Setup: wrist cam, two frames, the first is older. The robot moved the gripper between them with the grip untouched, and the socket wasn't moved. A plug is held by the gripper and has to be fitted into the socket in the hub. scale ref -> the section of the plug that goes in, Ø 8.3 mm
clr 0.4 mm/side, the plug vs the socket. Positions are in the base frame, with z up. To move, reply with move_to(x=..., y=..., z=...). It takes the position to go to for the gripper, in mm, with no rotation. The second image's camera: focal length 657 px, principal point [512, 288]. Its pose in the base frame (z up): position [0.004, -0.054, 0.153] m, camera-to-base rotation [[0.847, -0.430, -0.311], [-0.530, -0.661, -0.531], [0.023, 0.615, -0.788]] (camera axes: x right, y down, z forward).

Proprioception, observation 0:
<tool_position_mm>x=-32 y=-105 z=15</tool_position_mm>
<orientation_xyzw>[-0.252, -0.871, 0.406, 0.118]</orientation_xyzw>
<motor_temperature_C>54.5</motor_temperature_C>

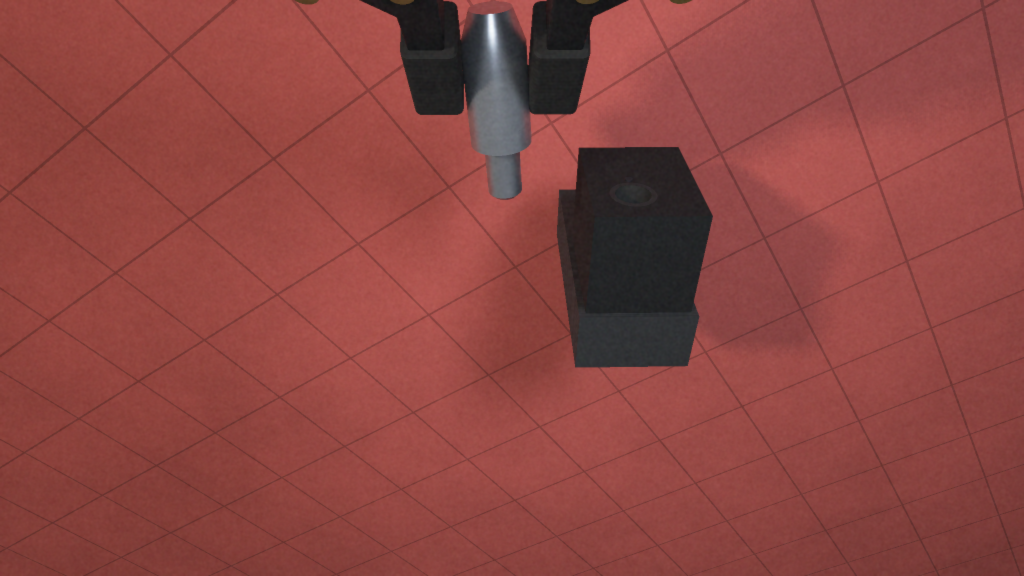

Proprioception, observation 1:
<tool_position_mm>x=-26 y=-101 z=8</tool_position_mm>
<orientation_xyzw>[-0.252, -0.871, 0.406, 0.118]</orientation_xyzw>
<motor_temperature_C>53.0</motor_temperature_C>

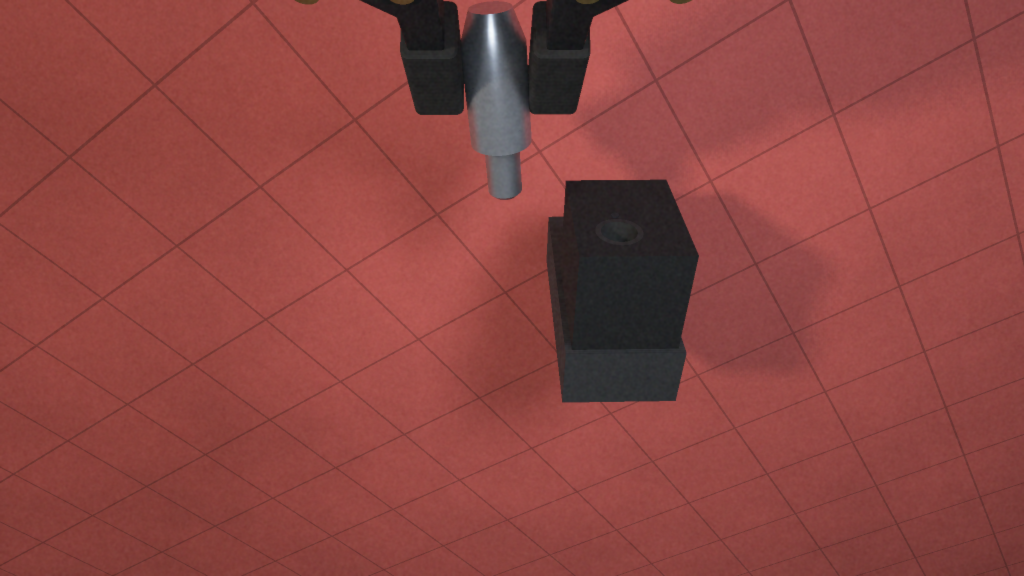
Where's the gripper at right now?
x=-26 y=-101 z=8
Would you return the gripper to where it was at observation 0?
move_to(x=-32, y=-105, z=15)
